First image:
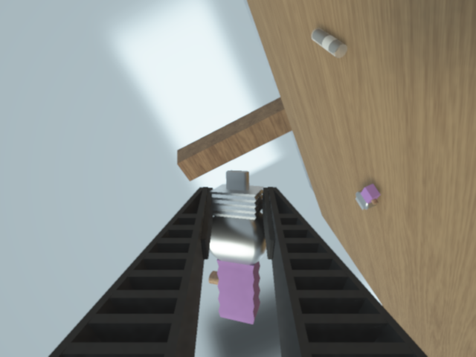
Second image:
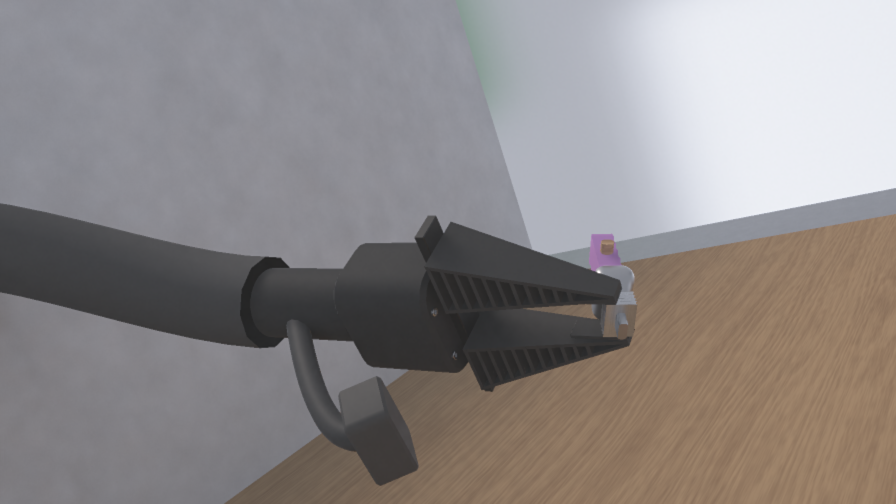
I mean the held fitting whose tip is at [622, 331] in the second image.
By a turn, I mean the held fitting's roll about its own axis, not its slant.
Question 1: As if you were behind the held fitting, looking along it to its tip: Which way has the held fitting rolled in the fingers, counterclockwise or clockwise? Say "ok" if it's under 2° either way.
Counterclockwise
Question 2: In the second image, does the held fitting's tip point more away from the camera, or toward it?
Toward
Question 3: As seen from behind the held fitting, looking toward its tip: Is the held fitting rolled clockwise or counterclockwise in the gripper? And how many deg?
18° counterclockwise
